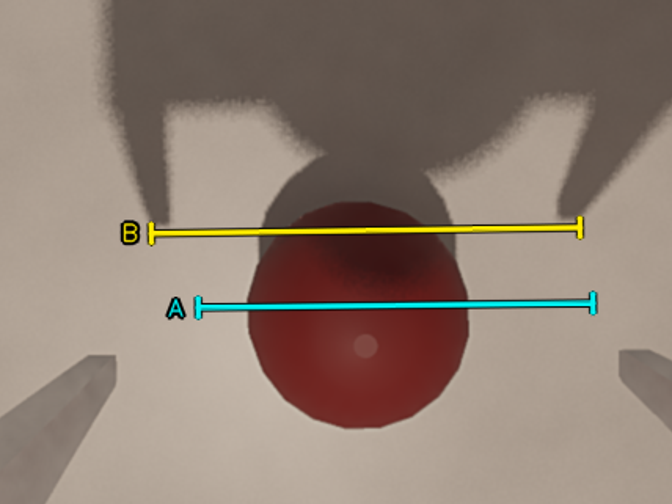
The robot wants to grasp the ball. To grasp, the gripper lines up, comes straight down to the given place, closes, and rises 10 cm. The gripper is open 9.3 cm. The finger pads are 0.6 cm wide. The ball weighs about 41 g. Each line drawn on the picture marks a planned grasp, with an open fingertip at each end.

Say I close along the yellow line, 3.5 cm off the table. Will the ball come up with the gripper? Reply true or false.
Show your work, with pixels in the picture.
Open fingertips: (151, 233) and (580, 227)
Way in: clear.
The fingers overlap it by 0.8 cm from their tips.
They meet a corner or a slope.
That's too steep for friction to hold.
Answer: false
